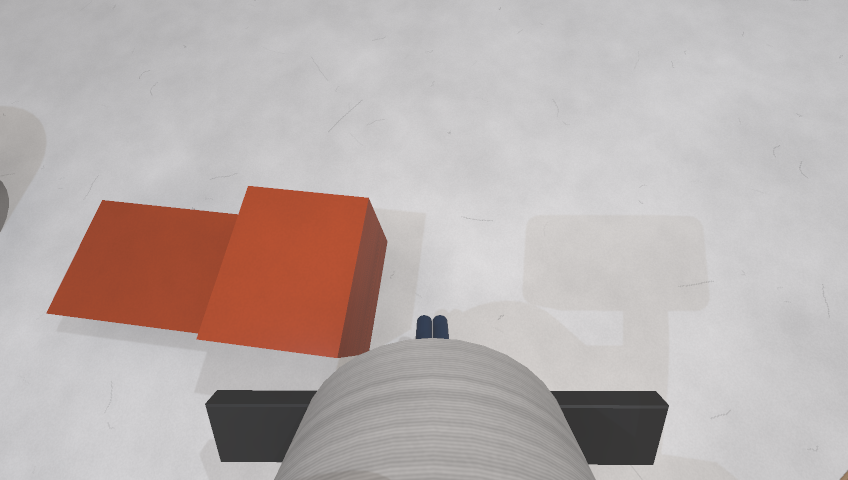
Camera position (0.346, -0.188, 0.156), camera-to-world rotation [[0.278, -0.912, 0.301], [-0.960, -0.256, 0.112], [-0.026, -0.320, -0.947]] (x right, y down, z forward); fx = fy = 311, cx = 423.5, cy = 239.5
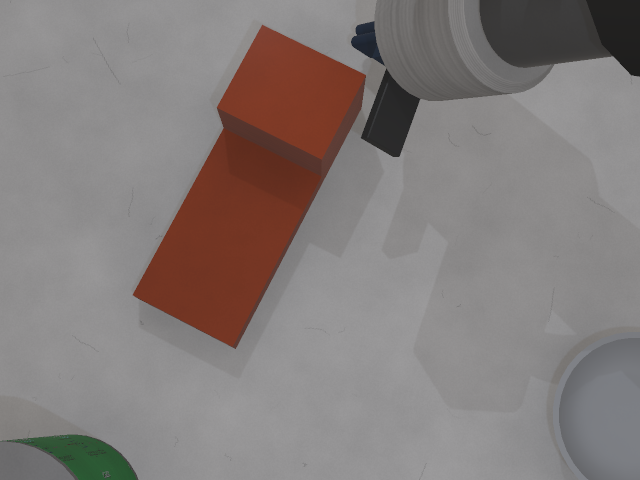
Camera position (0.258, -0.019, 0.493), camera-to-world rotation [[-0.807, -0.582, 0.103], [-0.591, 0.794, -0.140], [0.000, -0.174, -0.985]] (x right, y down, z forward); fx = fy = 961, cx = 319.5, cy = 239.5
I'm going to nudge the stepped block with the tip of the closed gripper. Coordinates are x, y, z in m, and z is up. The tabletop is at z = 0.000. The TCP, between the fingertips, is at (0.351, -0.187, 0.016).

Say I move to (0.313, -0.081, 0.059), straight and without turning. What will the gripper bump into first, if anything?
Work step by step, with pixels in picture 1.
Path of the gripper's tip: (432, 332) to (60, 350)
Height above the table: 0.016 m to 0.059 m
After 0.015 m, a finger hits the stepped block at (340, 356).
Answer: The stepped block

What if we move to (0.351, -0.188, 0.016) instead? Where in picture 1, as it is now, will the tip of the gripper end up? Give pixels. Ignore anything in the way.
(434, 332)

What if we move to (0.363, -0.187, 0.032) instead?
(440, 300)
